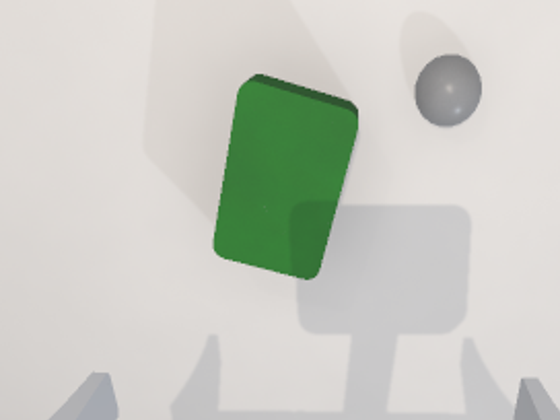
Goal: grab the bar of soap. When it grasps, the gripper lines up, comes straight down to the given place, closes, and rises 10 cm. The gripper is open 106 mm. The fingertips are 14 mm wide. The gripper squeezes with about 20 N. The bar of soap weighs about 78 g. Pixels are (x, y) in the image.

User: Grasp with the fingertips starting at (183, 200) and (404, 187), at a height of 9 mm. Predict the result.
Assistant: It's held firmly, and lifts cleanly.
